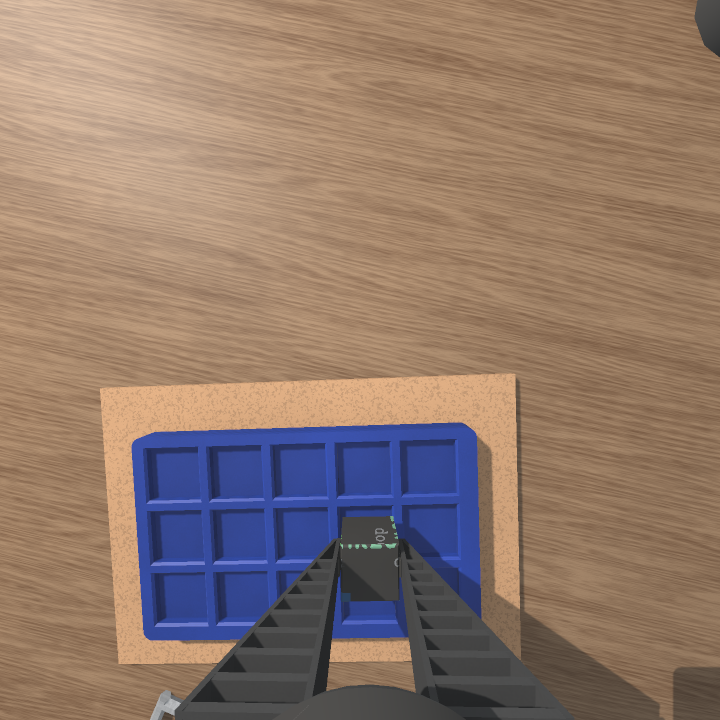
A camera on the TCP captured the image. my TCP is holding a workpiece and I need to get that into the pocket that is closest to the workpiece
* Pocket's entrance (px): [366, 533]
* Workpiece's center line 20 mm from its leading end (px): [369, 567]
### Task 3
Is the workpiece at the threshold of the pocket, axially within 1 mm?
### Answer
No
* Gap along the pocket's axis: 7.9 mm
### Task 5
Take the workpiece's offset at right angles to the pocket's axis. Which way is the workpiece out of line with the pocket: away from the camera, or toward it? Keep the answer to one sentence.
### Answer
It is out of line toward the camera.
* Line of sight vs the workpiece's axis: 34°
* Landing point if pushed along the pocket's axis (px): [368, 531]
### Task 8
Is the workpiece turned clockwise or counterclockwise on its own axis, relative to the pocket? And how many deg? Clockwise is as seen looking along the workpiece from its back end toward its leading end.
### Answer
Clockwise, 1°
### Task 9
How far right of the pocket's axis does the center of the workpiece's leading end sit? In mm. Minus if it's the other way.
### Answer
1.0
